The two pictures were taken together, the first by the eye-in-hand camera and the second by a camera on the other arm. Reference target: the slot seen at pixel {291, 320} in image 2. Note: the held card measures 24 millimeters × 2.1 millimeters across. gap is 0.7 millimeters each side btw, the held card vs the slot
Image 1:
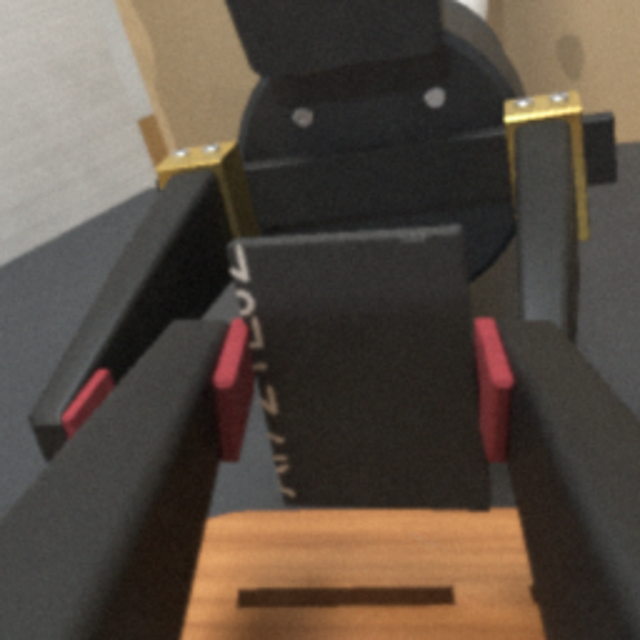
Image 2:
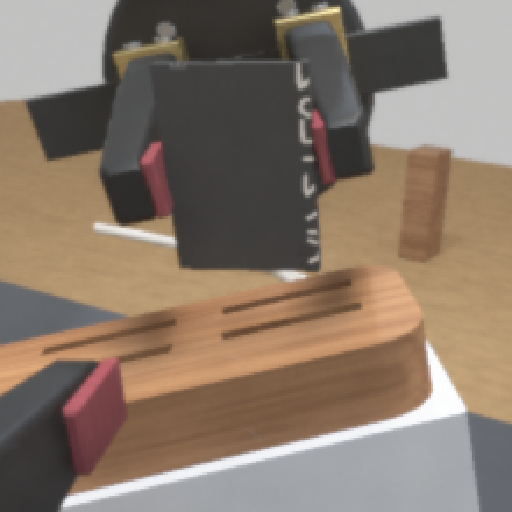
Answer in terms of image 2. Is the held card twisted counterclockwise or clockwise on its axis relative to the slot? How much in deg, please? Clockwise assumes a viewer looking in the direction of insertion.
17° clockwise
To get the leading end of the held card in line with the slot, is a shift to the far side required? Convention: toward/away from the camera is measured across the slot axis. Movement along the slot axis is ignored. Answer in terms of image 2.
Yes
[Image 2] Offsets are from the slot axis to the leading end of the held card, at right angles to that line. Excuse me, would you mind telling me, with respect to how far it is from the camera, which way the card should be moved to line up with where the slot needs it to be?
Farther from the camera
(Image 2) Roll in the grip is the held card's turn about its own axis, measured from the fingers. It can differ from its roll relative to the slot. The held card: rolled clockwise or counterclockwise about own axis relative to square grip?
Clockwise
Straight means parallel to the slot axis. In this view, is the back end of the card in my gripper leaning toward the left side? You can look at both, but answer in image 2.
No
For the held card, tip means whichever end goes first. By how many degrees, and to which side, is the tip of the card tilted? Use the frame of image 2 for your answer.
9° to the left
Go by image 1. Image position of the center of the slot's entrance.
(345, 596)
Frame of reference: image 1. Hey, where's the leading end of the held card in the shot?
(386, 504)
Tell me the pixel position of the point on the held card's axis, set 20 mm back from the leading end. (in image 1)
(359, 345)
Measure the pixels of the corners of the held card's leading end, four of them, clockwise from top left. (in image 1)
(290, 496), (492, 502), (490, 513), (284, 506)
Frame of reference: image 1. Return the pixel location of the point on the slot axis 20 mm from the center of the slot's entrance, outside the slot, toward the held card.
(344, 448)
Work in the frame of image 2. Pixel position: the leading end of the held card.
(250, 268)
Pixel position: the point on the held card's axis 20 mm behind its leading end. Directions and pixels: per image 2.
(237, 145)
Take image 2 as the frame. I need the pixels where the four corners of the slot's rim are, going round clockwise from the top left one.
(221, 333), (359, 301), (362, 308), (221, 340)
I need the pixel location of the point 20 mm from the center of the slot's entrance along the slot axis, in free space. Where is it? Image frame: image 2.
(264, 210)
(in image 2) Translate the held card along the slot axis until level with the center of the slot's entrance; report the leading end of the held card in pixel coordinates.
(266, 330)
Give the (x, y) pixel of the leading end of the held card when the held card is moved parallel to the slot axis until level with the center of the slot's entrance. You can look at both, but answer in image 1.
(385, 585)
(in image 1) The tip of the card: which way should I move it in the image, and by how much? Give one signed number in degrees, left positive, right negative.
9°
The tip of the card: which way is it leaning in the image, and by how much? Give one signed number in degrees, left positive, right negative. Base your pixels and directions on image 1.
-9°
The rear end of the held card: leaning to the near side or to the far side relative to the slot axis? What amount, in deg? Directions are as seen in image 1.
0°
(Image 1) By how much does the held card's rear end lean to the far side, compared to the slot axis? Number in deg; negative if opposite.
0
